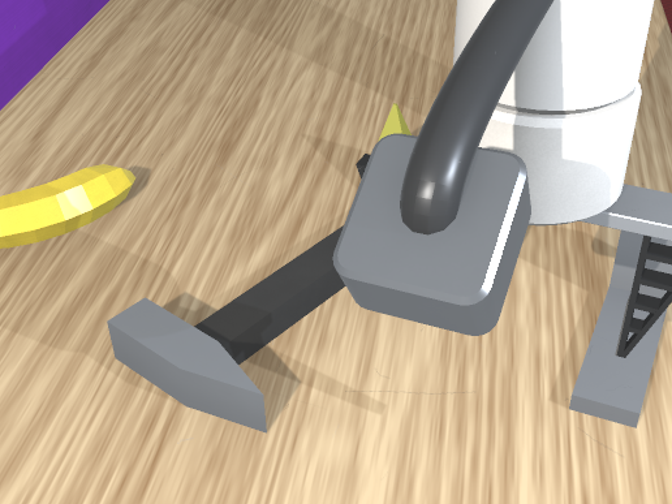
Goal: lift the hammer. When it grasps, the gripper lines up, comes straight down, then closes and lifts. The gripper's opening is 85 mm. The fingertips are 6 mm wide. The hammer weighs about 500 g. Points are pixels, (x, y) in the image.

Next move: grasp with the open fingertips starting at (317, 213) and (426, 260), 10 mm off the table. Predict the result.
It swings in the fingers, since they grip too far from its center of mass.
